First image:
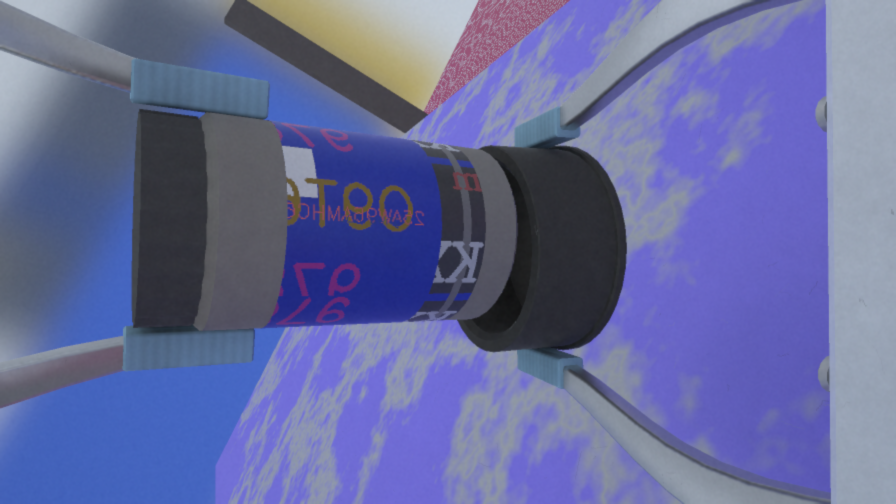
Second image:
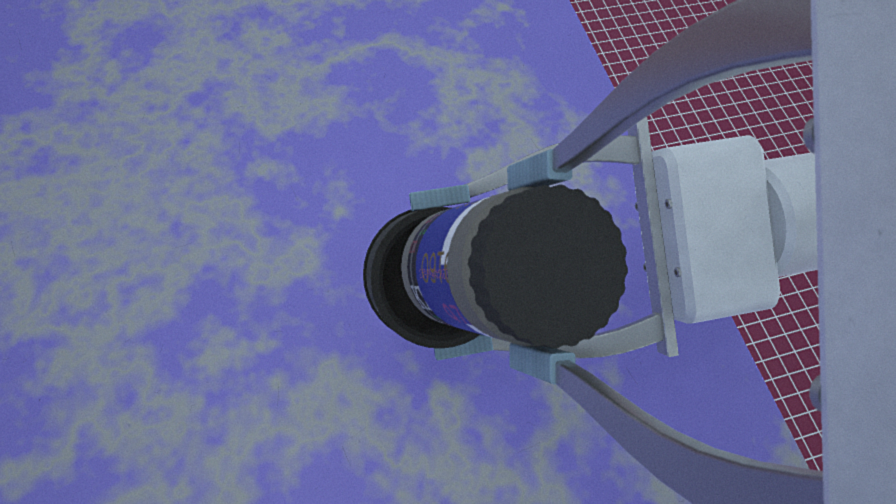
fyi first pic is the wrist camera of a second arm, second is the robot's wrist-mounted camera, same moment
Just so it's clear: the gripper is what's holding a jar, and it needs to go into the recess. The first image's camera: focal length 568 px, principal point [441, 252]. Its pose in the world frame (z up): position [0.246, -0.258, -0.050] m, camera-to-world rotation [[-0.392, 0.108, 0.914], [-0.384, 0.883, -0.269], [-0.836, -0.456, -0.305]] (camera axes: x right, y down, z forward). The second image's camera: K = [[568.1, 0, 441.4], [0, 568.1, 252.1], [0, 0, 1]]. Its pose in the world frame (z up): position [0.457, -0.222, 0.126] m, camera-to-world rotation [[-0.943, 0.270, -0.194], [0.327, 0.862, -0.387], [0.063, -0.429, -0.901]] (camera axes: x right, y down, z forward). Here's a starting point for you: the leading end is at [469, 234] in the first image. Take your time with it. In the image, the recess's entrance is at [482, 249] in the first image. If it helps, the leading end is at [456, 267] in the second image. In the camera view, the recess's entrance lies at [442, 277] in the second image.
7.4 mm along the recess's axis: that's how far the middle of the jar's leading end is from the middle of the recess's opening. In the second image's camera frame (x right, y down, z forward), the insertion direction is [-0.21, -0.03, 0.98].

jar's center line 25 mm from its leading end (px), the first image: [396, 230]
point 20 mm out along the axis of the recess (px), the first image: [425, 249]
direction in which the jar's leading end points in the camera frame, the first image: [0.86, 0.02, 0.50]
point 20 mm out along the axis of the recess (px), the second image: [452, 281]
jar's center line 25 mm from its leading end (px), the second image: [476, 266]
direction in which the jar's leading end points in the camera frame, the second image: [-0.32, 0.03, 0.95]
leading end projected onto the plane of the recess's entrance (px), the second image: [452, 266]
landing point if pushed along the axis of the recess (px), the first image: [490, 234]
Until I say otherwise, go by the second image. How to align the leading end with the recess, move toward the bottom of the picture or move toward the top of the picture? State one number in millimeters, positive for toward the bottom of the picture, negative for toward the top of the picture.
5.4
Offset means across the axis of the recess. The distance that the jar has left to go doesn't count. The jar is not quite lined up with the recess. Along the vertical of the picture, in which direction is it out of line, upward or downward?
Upward
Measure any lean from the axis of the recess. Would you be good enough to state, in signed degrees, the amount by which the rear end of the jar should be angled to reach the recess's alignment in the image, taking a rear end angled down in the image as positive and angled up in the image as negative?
+3°
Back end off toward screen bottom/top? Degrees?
Toward screen top, 3°
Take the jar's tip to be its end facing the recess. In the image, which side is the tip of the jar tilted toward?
Left
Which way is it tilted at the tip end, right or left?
left
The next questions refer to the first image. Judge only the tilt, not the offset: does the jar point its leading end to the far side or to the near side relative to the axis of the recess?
far side
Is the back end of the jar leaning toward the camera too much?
Yes
